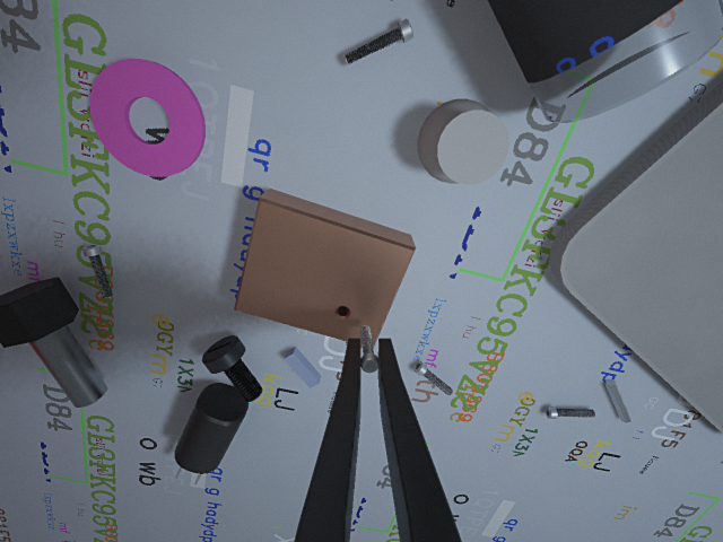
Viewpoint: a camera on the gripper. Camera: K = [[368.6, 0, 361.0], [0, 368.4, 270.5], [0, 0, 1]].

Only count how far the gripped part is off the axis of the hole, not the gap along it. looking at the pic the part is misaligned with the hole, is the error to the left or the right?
to the right
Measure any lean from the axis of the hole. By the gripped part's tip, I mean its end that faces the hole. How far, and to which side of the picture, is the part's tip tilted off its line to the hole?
4° to the left
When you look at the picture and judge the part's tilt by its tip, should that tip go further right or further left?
The tip should go further right.
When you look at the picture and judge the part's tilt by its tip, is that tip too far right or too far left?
The tip is too far left.
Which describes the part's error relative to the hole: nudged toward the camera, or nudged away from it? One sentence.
It's nudged away from the camera.
